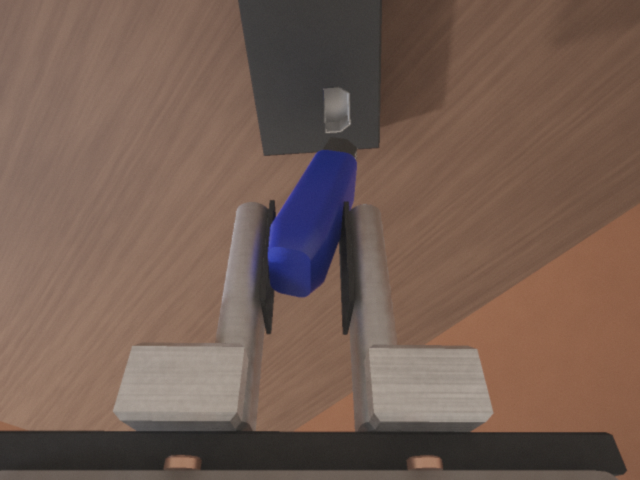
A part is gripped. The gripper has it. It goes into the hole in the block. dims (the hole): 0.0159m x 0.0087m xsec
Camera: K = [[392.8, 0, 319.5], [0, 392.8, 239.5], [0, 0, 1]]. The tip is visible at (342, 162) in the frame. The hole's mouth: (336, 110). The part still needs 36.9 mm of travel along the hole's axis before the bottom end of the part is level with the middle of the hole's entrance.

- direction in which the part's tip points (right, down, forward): [0.25, -0.59, 0.77]
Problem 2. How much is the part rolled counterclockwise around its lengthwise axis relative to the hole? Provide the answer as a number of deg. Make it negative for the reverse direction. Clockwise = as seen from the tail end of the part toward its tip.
-6
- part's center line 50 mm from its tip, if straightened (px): (355, 272)
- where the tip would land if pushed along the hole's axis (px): (337, 120)
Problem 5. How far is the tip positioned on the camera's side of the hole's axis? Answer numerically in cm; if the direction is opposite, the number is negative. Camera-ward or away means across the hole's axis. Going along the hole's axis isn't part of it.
-0.41
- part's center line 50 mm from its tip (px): (290, 272)
